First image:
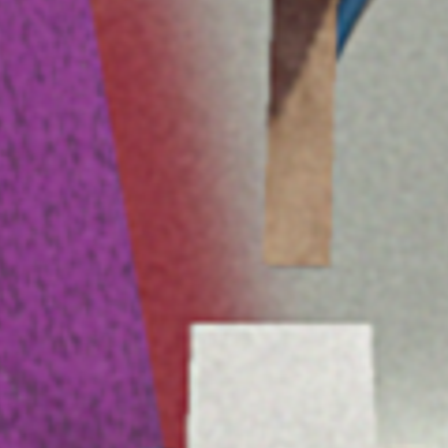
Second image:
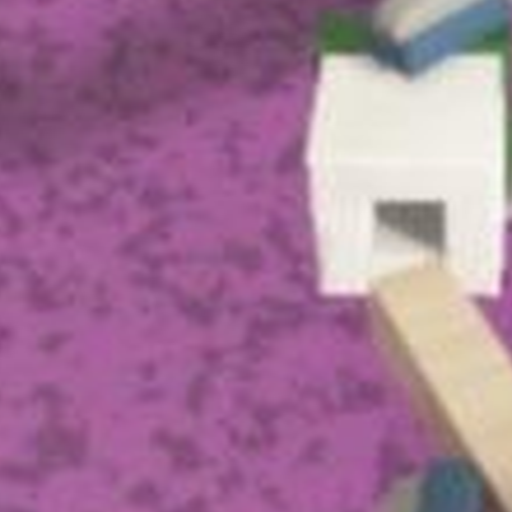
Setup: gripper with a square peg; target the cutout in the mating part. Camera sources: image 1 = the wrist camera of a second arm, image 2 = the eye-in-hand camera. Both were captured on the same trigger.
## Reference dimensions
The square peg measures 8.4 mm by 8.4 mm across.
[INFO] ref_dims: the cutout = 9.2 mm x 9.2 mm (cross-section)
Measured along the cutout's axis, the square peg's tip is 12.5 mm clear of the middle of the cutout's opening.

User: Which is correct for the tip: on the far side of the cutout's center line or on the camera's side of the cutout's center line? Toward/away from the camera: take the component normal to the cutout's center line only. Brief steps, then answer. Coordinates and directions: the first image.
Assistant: The first image: tip at (297, 266), cutout at (281, 360)
The second image: tip at (406, 297), cutout at (405, 231)
Let g be the gap along the axis, d the offset away from the first image's camera, and s the offset to the right in the first image
s ≈ 2.1 mm
In the first image it looks 11.8 mm out along the axis: 0.91 g - 0.42 d = 11.8
In the second image it looks 0.9 mm across the axis (right is positive): -0.99 d - 0.11 s = 0.9
Solving: g = 12.4 mm, d = -1.1 mm
Final answer: camera's side
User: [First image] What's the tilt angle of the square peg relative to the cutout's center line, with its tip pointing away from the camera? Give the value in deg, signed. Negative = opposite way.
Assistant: 27
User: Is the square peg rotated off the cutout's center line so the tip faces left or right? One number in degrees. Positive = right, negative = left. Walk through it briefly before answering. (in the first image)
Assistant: Tip at (297, 266)
30 mm back along its center line: (303, 33)
If it were straight, that would be at (295, 74)
The difference has a component of 7.8 px right
At about 7.47 px/mm, that's 7.8 / 7.47 = 1.0 mm
Its rear end leans asin(1.0 / 30) = 2° that way, so its tip points left
Final answer: -2
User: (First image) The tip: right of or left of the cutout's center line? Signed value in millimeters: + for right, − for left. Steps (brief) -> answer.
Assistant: Tip at (297, 266), cutout at (281, 360)
Gap along the axis ≈ 12.5 mm
Pushed straight in, it lands at (298, 356)
Its miss has a component of 16.9 px right
Scale that way ≈ 8.18 px/mm
Offset = 16.9 / 8.18 = 2.1 mm
Final answer: 2.1
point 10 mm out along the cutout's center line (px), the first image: (281, 287)
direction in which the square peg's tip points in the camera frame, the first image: [-0.03, 0.99, -0.13]
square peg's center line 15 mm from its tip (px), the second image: (464, 389)
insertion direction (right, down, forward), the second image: [0.00, -0.61, 0.79]
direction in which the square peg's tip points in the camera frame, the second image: [-0.45, -0.52, 0.73]
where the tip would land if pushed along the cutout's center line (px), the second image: (414, 217)
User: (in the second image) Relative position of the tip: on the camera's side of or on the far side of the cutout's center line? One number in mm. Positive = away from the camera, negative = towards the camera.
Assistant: -2.2
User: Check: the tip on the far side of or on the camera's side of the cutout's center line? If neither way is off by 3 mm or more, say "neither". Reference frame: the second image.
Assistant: neither
